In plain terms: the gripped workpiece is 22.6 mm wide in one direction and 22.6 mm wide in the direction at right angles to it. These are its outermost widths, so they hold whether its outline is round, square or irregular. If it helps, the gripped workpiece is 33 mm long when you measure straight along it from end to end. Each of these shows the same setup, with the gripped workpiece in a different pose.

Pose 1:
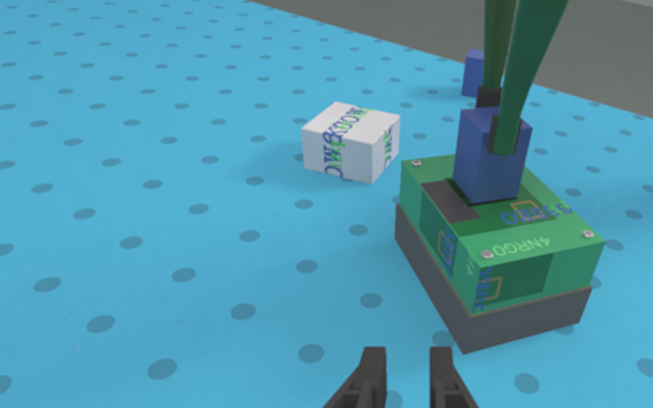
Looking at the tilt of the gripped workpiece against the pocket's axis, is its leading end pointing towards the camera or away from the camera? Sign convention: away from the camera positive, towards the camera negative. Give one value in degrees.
0

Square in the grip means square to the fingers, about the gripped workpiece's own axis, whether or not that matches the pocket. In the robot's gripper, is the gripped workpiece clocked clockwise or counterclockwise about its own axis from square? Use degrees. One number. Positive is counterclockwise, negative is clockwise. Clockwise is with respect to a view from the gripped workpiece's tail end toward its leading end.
15

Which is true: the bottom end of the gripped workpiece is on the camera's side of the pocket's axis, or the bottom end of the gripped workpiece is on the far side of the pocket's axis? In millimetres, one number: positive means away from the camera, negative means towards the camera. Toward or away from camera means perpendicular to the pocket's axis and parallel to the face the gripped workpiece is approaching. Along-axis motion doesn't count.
1.5

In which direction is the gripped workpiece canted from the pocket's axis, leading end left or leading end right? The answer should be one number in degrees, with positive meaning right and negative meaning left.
0
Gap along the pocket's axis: 0.3 mm

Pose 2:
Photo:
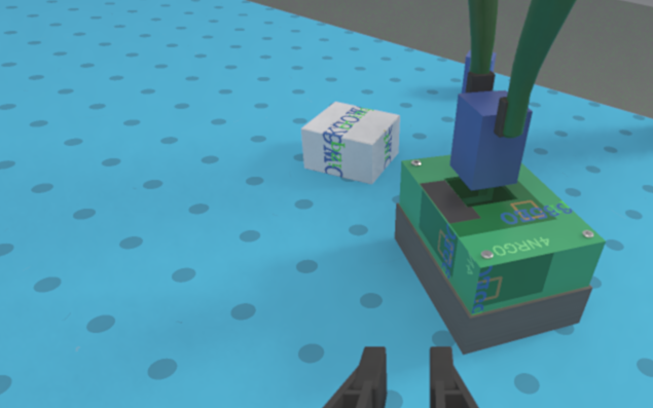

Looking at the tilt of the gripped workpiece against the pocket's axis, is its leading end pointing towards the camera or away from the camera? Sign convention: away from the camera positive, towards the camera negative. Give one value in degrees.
0

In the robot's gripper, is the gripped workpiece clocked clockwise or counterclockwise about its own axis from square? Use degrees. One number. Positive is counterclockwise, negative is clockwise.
0

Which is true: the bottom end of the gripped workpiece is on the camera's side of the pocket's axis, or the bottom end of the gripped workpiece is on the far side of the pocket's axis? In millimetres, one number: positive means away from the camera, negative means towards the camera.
0.0

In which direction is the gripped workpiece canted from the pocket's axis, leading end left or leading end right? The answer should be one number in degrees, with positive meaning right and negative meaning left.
0
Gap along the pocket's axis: 7.4 mm

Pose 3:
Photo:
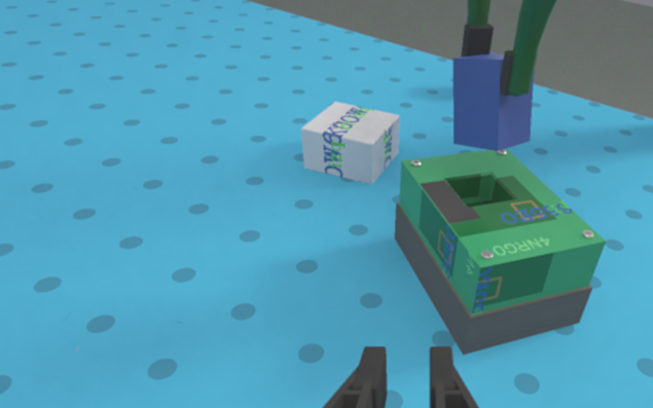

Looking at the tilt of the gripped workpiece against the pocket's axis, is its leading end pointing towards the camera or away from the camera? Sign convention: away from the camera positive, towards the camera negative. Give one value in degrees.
-13

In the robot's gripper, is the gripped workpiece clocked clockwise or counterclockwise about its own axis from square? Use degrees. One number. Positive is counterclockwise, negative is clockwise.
24

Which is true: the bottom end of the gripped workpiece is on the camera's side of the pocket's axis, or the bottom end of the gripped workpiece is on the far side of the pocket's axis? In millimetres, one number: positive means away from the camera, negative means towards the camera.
-5.4

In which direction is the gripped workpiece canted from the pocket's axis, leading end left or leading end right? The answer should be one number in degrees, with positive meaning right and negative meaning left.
8
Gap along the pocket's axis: 25.5 mm

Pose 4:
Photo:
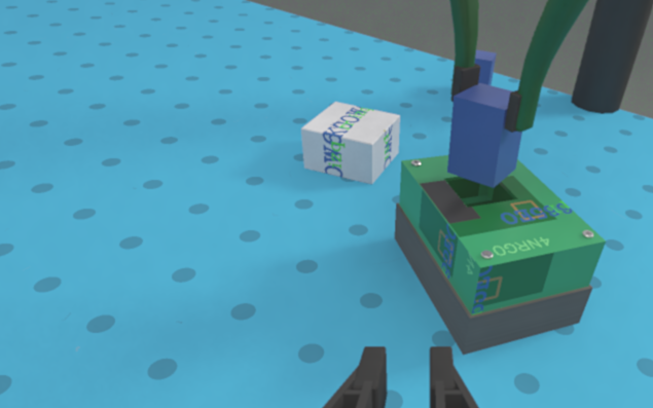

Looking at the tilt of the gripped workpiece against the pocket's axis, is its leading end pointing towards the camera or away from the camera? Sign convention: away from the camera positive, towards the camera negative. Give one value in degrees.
-2

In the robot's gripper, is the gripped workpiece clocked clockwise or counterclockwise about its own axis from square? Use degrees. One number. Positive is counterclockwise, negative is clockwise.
17

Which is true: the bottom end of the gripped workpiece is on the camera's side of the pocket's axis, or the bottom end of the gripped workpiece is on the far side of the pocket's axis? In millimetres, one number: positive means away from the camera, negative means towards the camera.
-2.0

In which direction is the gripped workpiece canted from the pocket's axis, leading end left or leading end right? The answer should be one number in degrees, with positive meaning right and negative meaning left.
2
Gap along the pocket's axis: 10.2 mm

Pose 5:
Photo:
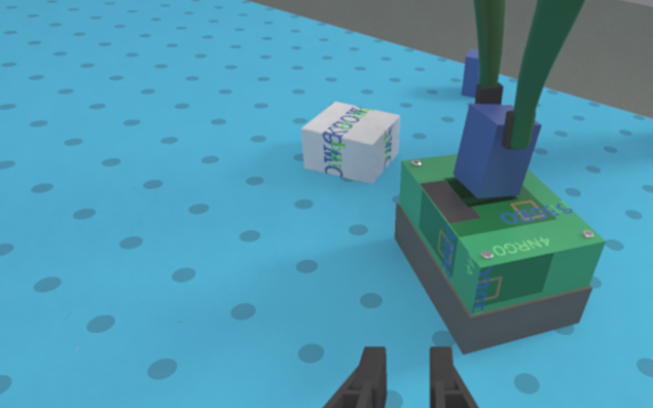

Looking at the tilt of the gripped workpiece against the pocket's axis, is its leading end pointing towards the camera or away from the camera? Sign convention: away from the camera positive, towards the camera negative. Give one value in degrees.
-5

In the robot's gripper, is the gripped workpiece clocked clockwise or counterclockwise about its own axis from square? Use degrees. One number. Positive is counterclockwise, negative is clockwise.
6

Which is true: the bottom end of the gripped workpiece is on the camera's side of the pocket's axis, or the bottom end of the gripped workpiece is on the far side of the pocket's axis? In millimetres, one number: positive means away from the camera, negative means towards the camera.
1.0

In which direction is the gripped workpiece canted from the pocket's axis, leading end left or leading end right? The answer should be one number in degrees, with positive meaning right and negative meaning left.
-5
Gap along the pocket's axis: 1.8 mm

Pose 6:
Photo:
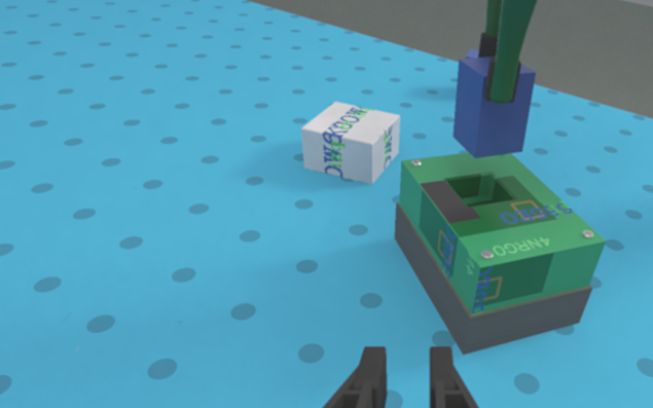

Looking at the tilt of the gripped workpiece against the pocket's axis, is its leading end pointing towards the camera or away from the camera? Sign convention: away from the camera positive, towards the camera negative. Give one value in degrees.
-1

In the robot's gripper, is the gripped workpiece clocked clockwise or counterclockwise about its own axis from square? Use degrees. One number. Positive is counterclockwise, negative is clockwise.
20

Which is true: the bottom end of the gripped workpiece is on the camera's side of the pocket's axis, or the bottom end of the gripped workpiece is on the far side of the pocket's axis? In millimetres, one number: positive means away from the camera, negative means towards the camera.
2.5

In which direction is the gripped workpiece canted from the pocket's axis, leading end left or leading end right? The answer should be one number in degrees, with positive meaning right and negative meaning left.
2
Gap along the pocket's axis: 20.8 mm

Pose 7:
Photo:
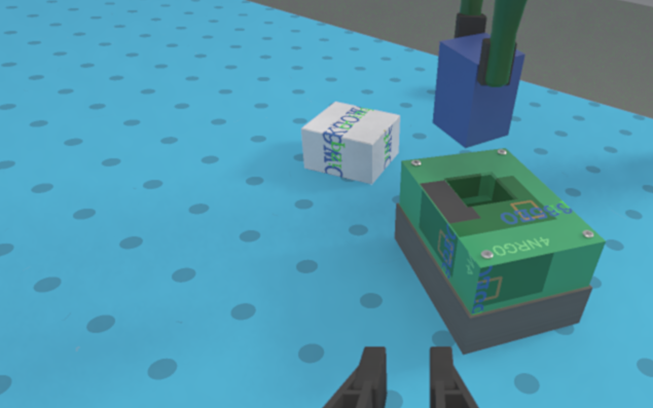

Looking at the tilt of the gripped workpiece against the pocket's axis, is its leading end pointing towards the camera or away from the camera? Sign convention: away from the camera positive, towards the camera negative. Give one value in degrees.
4

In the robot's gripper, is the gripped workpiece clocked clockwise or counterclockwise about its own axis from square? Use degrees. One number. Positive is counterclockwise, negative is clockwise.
22

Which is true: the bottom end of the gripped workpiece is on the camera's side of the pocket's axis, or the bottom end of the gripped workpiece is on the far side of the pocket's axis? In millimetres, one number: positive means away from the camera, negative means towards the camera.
-4.6

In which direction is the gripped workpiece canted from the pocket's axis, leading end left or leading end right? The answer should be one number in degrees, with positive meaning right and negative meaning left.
-1
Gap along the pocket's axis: 29.7 mm

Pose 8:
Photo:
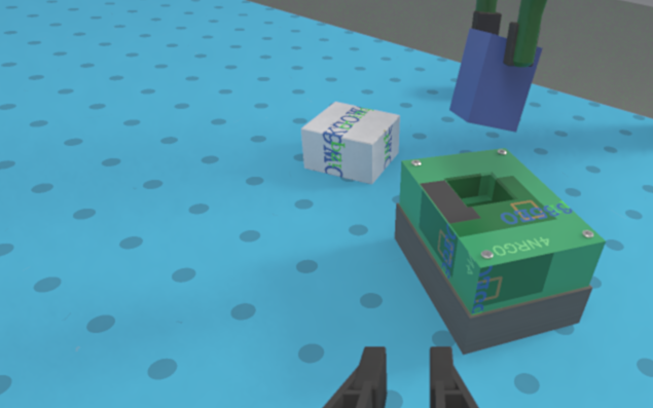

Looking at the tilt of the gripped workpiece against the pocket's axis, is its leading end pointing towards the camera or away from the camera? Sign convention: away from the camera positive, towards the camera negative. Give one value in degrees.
-15

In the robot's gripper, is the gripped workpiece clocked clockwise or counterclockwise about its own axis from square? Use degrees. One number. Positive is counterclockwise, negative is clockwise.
-7

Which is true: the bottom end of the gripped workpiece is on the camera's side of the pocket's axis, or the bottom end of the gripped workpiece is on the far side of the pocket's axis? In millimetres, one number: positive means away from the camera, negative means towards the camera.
3.6

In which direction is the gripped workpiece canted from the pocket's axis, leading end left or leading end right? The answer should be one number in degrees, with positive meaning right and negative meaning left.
-7
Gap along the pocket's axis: 30.3 mm
